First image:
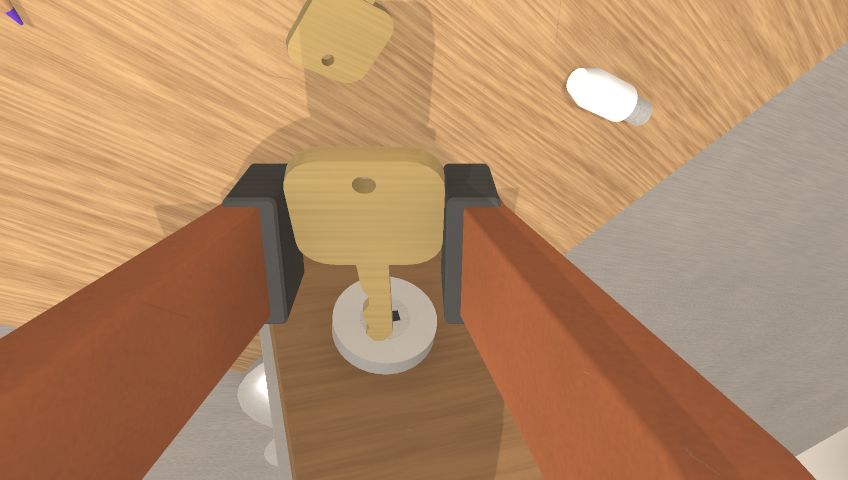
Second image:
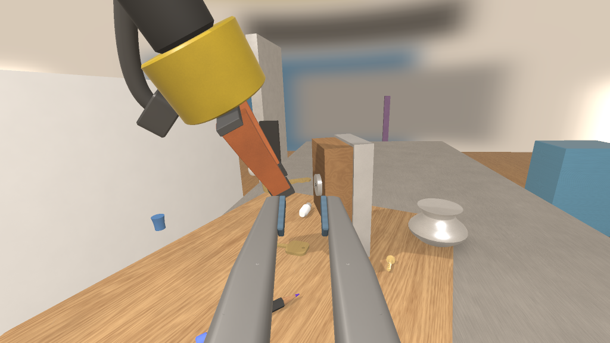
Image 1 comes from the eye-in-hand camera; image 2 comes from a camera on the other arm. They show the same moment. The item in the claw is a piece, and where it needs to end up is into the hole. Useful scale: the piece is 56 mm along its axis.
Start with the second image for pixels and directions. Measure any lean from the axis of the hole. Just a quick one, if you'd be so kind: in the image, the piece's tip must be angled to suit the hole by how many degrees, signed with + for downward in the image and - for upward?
+2°
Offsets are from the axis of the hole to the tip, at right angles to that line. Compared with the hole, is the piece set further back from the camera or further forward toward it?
Further forward
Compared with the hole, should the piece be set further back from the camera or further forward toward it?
Further back
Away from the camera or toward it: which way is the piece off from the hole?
toward
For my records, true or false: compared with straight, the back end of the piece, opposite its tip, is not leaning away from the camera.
True
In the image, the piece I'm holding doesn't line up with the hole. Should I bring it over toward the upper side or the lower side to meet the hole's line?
lower
